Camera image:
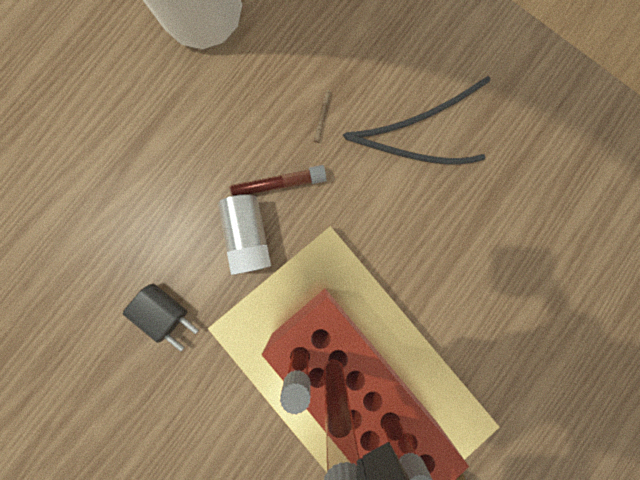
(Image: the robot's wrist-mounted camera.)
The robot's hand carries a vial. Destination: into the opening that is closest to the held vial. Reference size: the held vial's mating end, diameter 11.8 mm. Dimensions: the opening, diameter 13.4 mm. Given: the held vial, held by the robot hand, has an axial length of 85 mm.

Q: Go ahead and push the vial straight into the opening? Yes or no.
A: No. Swing the vial's tail end 2.0 degrees right and 2.1 degrees toward the camera, pivoting on its tip. Shift the vial 4.0 mm right and 2.3 mm away from the camera. Then guide it straight in.
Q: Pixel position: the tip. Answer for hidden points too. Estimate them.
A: [333, 368]
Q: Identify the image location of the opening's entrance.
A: [338, 359]
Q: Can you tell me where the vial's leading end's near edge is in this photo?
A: [331, 359]
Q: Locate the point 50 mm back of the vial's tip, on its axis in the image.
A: [340, 431]
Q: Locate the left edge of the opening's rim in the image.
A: [328, 361]
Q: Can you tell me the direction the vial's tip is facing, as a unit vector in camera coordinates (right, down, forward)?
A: [0.00, 0.00, 1.00]
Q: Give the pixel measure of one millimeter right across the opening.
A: 1.5
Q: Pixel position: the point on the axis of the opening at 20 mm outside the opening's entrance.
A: [341, 374]
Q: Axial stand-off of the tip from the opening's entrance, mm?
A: 15.2 mm
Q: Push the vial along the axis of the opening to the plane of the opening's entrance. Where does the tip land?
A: [331, 357]
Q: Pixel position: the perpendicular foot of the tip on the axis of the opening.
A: [340, 370]
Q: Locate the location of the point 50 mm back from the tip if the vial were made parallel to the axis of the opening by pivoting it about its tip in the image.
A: [343, 426]
